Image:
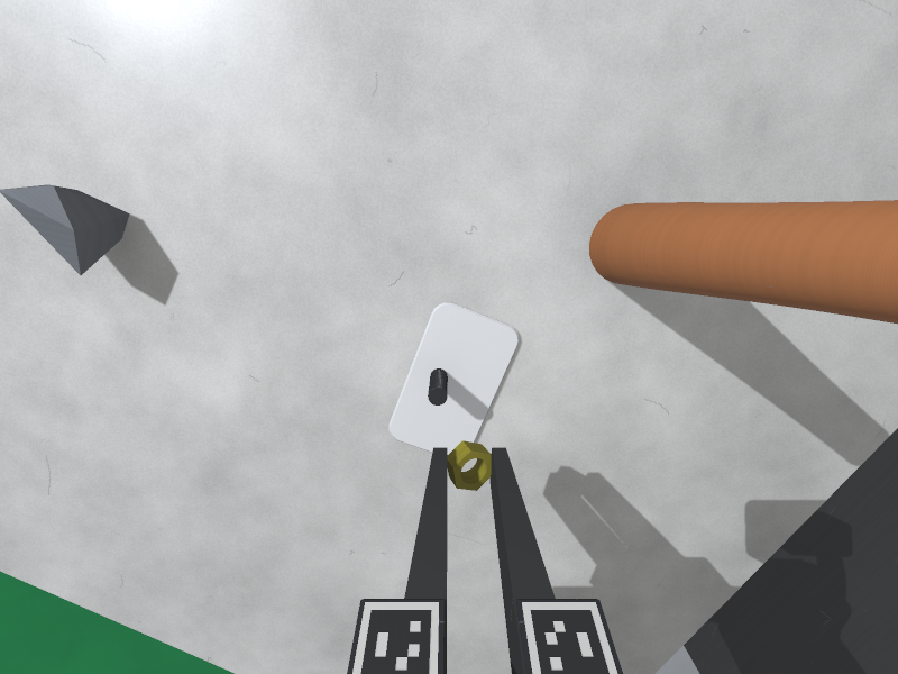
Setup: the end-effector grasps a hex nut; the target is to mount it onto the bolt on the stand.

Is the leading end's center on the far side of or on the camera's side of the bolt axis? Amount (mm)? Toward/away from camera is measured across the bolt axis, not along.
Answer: far side, 9 mm
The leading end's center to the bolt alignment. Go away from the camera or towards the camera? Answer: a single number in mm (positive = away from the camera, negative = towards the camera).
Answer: -9
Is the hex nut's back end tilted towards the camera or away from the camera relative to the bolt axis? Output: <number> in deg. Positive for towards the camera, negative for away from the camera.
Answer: -1
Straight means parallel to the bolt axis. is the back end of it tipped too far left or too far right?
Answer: right
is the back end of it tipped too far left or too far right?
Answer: right
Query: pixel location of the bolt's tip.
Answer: (437,396)
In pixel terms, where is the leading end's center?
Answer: (465,459)
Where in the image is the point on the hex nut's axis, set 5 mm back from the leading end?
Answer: (471,468)
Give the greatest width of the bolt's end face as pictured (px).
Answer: 19 px
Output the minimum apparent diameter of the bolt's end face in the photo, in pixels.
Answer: 18 px
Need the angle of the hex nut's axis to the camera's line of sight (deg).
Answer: 40°
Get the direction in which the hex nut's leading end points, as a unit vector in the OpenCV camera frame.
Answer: [-0.36, -0.25, 0.90]
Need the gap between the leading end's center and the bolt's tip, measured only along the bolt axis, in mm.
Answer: 31 mm
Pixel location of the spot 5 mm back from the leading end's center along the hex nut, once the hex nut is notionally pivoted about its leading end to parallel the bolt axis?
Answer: (465,468)
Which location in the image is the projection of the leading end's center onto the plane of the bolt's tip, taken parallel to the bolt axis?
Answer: (462,417)
